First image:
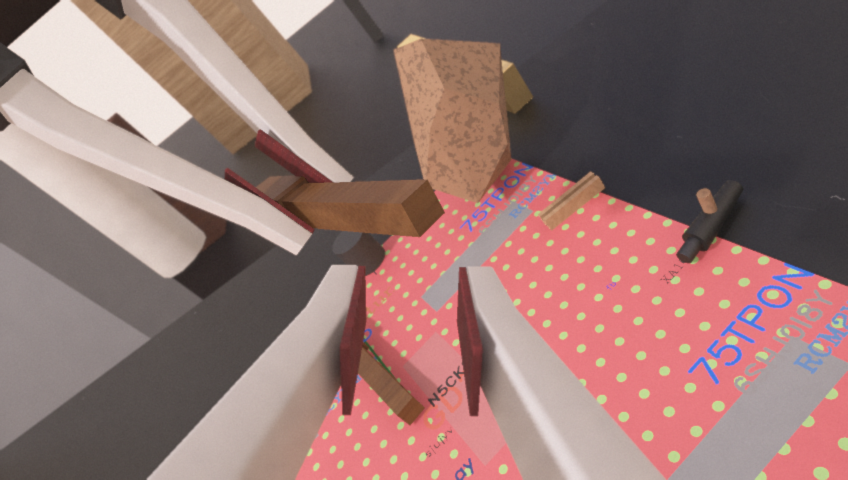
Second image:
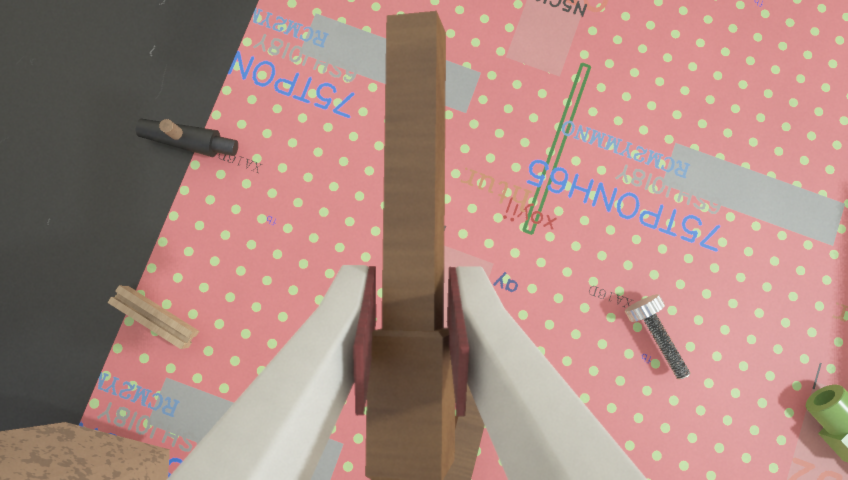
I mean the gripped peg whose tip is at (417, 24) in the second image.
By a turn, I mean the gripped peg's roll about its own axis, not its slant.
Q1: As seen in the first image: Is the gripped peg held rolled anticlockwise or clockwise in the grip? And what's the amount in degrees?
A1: clockwise, 14 degrees

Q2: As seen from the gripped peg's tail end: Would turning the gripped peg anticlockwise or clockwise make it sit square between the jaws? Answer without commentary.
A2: clockwise
